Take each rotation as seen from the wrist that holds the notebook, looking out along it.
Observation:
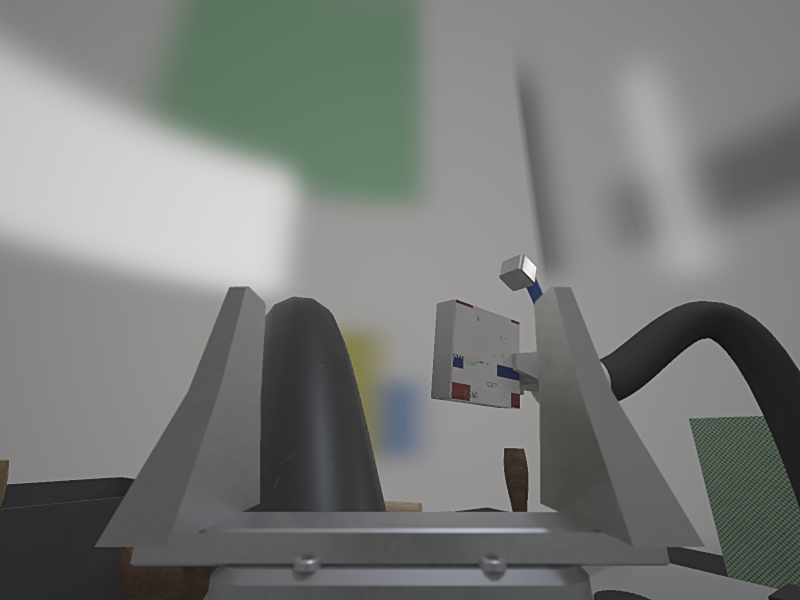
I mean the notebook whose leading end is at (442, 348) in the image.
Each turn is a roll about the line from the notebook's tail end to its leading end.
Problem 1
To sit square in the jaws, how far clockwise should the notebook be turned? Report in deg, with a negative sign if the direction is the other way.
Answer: 5

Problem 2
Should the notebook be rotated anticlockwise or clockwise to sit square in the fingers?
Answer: clockwise

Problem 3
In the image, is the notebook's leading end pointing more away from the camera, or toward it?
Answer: toward
